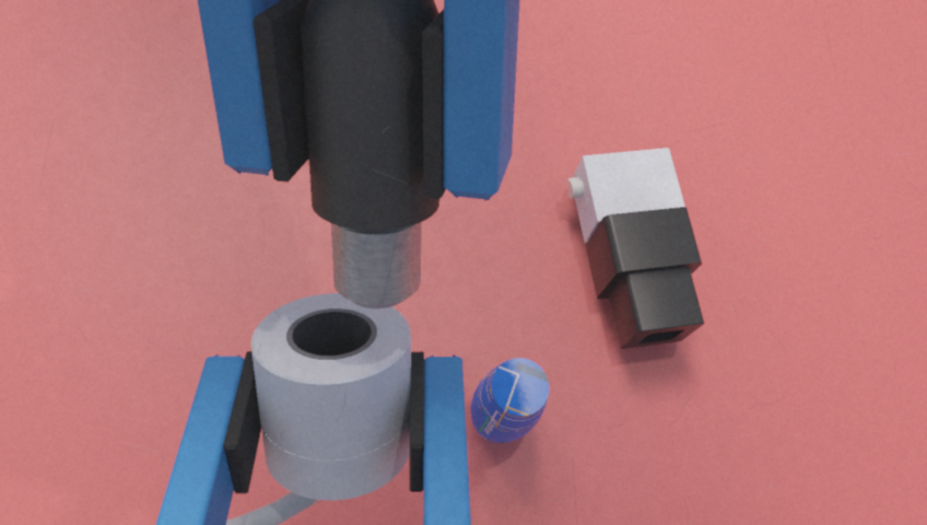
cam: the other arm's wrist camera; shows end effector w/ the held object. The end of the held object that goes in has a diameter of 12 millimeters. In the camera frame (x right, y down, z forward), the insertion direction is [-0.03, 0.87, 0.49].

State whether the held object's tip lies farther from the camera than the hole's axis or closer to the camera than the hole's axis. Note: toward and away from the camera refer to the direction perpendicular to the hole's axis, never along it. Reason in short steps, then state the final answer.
Tip at [377, 292], hole at [332, 333]
Gap along the axis ≈ 13.7 mm
Pushed straight in, it lands at [379, 371]
Its miss has a component of 40.6 px closer to the camera
Scale that way ≈ 3.83 px/mm
Offset = 40.6 / 3.83 = 10.6 mm
Answer: closer

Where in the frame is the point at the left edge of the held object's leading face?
[347, 293]

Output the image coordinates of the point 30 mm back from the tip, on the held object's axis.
[374, 81]

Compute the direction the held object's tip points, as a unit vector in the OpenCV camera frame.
[-0.04, 0.87, 0.49]

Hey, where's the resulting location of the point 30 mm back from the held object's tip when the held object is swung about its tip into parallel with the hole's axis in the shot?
[372, 80]
